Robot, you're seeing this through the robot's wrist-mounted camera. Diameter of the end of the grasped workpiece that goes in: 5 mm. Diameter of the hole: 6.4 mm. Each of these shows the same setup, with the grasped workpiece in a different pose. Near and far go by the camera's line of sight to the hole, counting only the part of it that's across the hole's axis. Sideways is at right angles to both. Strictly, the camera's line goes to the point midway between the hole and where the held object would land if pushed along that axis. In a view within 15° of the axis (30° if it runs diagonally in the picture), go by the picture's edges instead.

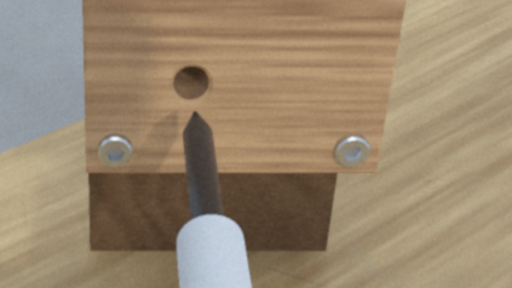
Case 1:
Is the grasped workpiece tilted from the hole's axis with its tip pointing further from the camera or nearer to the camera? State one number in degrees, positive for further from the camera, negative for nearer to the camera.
0
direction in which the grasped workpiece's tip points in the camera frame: [0.00, -0.63, 0.77]

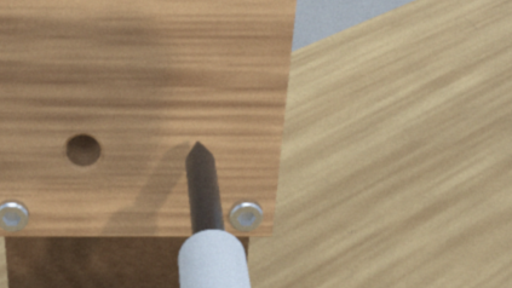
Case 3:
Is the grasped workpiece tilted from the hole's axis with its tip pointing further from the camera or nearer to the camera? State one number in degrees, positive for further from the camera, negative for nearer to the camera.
3
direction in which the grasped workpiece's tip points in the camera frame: [0.01, -0.57, 0.82]

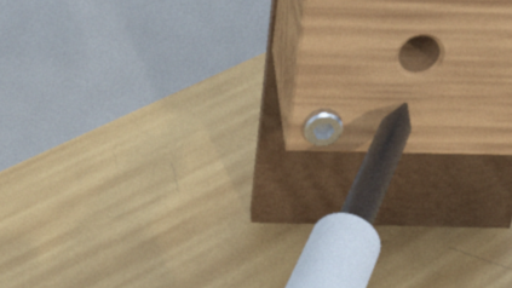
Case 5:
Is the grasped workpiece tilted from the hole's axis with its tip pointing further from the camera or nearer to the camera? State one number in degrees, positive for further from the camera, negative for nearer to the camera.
9
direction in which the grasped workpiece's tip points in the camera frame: [0.39, -0.63, 0.67]

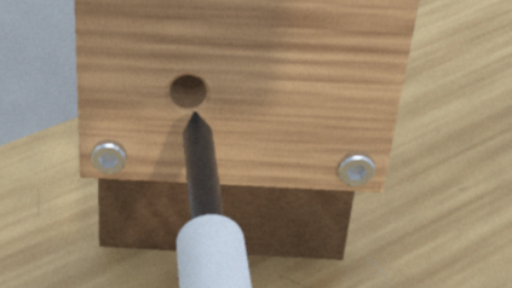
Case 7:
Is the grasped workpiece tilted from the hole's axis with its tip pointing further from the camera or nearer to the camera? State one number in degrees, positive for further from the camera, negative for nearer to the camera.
3
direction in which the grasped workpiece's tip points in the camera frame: [0.00, -0.63, 0.77]

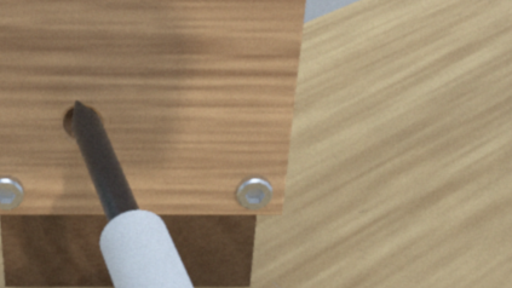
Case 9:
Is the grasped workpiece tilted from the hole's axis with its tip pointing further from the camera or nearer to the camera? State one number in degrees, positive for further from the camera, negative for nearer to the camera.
-1
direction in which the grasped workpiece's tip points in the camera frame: [-0.23, -0.65, 0.73]

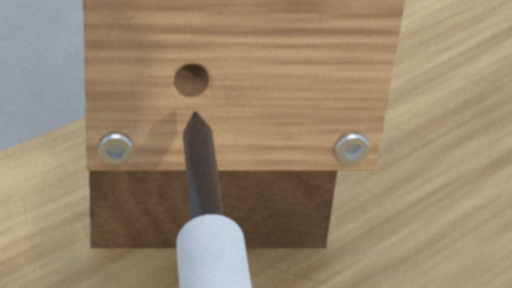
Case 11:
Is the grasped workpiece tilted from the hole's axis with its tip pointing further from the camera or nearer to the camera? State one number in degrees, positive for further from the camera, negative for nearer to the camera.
0
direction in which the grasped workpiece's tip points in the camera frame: [0.00, -0.63, 0.77]

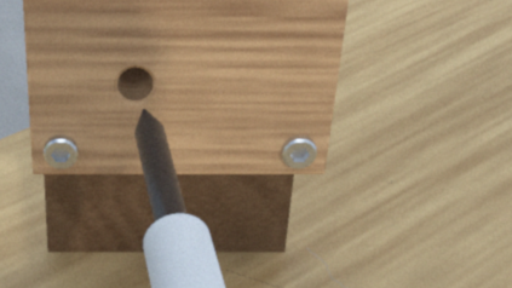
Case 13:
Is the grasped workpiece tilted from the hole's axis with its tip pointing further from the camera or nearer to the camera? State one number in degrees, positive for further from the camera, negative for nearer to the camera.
-1
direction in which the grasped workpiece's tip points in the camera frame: [-0.10, -0.64, 0.76]

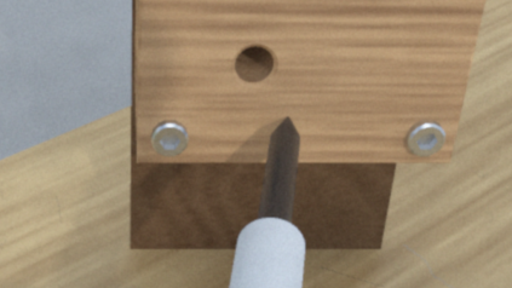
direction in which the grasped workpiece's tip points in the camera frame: [0.18, -0.62, 0.76]
